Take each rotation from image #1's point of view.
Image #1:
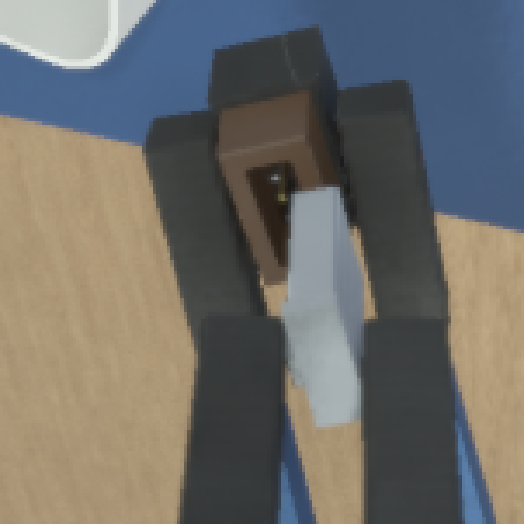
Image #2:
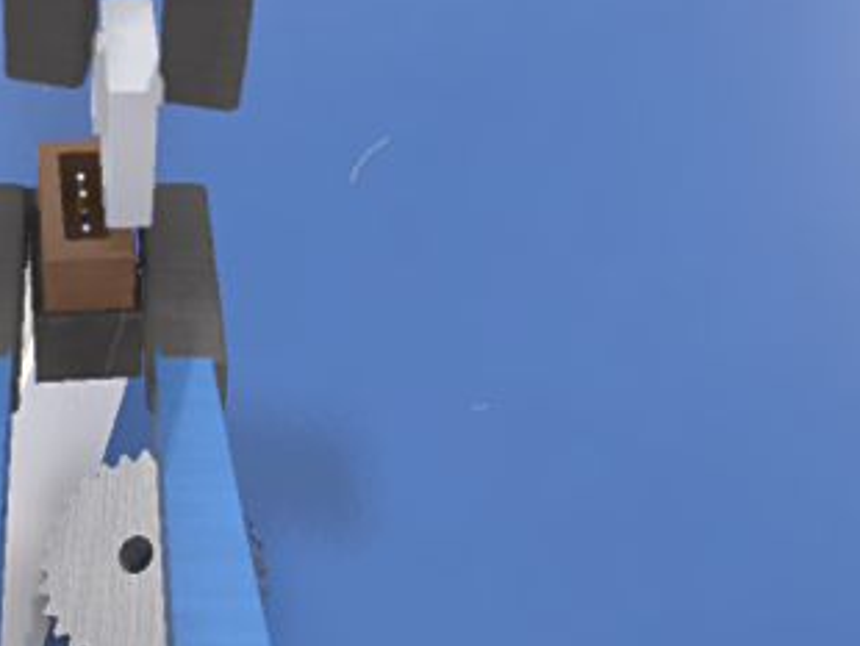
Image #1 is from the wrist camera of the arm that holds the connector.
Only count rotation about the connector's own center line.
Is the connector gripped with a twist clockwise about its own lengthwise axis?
no
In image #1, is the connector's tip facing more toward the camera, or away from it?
away
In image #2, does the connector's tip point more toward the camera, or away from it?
away
